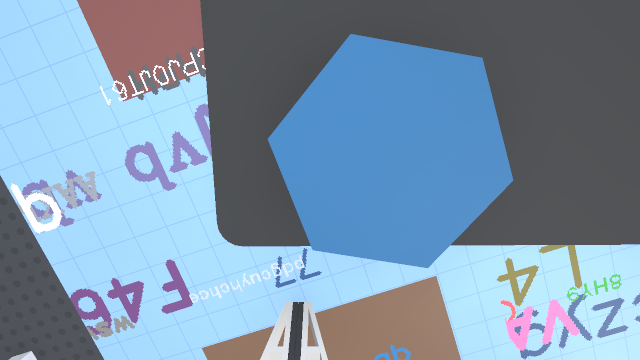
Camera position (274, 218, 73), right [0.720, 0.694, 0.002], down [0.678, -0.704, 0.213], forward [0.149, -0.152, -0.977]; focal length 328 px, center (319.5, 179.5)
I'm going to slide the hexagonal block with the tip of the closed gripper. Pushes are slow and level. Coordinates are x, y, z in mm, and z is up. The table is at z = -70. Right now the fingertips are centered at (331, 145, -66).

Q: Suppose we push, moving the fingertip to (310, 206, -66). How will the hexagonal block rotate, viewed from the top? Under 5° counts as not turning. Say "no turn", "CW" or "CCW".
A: no turn
